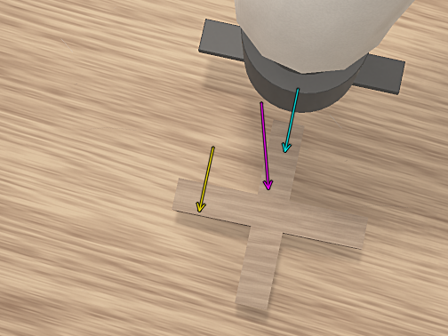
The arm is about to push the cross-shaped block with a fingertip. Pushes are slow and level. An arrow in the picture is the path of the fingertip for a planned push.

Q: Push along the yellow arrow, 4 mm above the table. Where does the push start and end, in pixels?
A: From [213, 147] to [199, 210]

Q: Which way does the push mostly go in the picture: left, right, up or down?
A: down

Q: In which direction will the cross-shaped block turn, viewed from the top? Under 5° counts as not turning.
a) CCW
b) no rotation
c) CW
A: a
